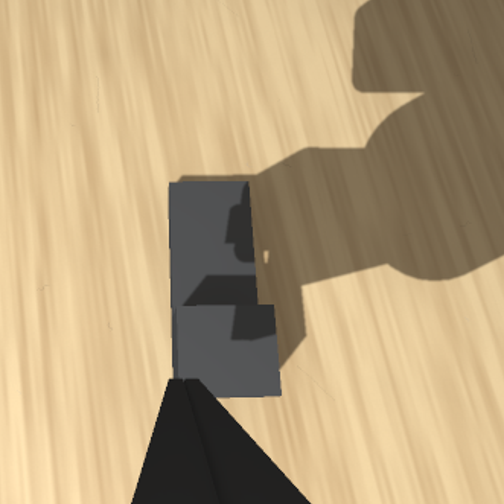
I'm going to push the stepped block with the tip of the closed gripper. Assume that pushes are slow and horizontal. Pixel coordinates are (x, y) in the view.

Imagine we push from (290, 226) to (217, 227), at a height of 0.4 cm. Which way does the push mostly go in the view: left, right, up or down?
left

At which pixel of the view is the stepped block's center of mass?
(216, 312)

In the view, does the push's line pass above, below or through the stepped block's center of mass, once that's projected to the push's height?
Above it

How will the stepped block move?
It slides, and turns counterclockwise by about 20° (seen from above).
